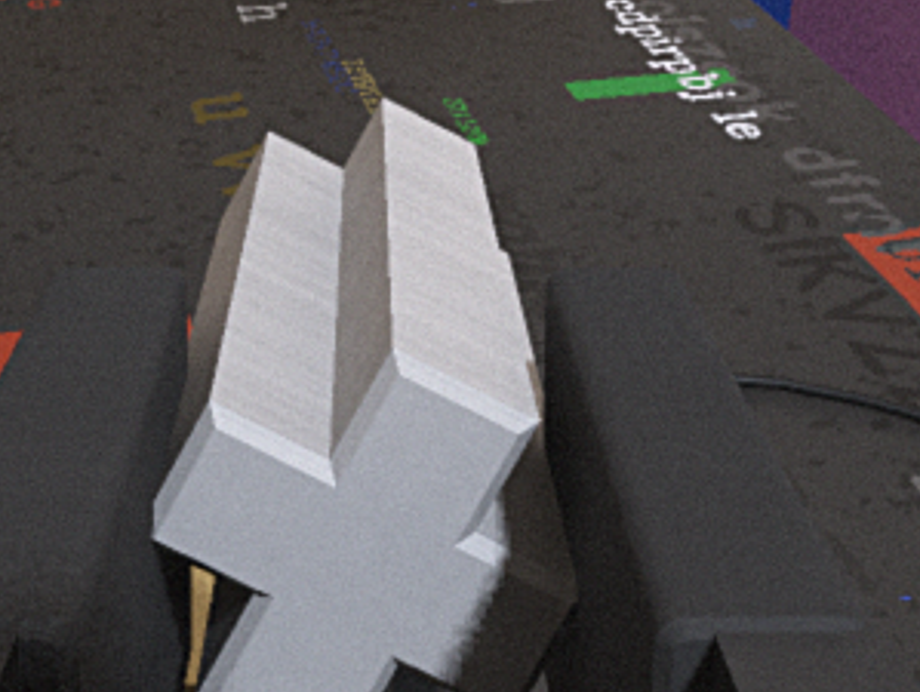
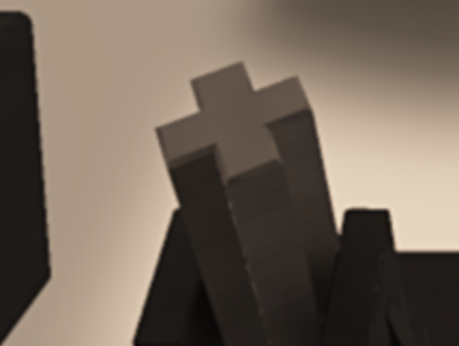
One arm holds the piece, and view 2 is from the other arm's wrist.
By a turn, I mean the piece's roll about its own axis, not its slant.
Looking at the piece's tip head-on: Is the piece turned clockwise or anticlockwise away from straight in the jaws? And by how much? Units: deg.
anticlockwise, 28 degrees
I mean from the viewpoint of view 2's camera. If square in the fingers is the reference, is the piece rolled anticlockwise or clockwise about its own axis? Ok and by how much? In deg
anticlockwise, 28 degrees
